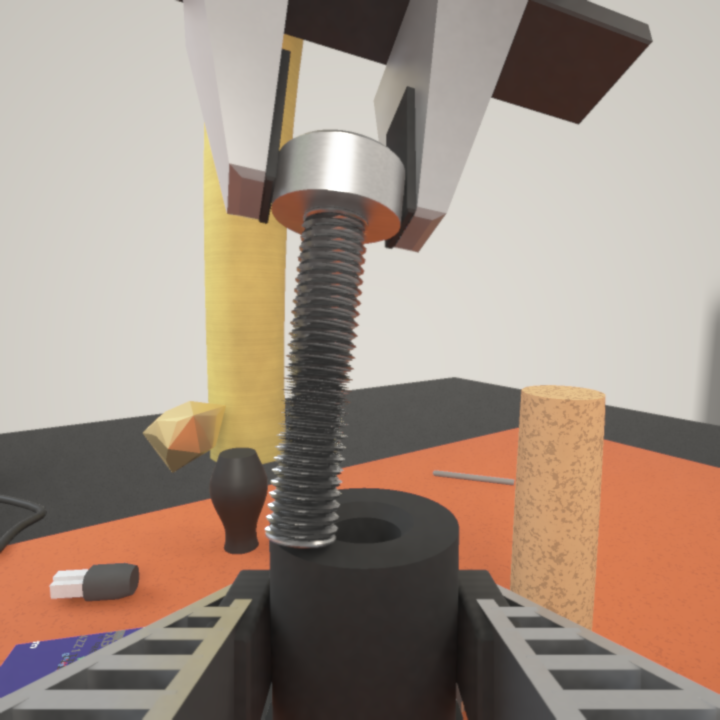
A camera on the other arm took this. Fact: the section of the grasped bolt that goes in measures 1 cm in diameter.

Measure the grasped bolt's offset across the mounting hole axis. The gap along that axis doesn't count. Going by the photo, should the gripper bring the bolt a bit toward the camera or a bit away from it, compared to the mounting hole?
A bit away from the camera, 8.1 mm.

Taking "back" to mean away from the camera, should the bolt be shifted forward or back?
back

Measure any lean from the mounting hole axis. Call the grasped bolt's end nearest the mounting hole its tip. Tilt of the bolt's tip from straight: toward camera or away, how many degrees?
Toward, 11°

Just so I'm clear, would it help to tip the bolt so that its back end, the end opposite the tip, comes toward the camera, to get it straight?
Yes

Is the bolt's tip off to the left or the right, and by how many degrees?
The left, 7°

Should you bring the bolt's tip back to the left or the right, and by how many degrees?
The right, 7°

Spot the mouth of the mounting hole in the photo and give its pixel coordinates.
(364, 520)

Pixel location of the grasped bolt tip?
(300, 538)

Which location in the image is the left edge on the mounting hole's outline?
(326, 521)

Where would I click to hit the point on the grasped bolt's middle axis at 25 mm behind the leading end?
(320, 358)

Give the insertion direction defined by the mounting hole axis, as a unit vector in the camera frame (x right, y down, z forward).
[0.00, 1.00, 0.09]

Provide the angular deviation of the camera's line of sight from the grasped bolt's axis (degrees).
76

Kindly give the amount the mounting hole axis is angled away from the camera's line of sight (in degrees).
67

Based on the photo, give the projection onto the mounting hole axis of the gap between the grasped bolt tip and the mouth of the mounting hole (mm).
1.2

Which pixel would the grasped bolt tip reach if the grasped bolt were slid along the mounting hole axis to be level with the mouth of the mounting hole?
(300, 546)
